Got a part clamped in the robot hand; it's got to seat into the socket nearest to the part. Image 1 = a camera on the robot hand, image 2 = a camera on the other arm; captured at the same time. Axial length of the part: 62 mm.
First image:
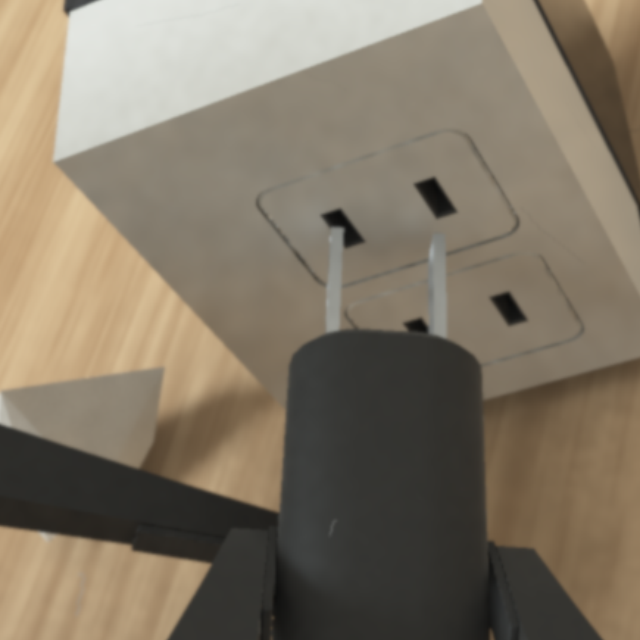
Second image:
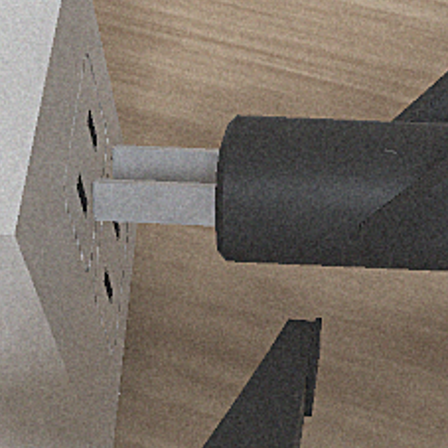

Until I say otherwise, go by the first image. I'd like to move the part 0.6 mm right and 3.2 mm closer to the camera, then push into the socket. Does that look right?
No. Swing the part's rear end 4.5° right, pivoting on its tip. Turn it 28.0° counterclockwise, as seen from its rear end. Then make that move, and slide it straight in.
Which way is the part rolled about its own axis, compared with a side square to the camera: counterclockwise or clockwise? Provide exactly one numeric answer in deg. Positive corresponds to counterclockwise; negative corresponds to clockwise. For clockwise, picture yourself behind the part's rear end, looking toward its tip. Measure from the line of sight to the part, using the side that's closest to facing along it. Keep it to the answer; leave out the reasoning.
-3.8
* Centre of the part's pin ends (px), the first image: [386, 243]
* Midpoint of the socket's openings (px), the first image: [388, 213]
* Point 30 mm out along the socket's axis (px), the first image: [406, 418]
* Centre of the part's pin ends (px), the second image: [103, 181]
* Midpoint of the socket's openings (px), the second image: [87, 161]
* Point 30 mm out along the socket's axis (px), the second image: [281, 157]
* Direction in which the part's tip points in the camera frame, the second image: [-1.00, -0.04, 0.02]
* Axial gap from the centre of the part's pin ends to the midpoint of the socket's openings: 2.2 mm
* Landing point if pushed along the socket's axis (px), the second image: [89, 181]
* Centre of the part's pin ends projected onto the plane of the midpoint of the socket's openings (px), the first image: [385, 229]
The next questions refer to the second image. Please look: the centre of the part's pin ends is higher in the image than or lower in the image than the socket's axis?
Lower
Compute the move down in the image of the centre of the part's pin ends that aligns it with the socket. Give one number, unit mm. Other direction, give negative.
-3.0
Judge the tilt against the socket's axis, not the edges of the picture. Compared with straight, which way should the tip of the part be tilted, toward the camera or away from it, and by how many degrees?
Toward the camera, 2.9°
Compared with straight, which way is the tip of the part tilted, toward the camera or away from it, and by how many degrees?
Away from the camera, 2.9°
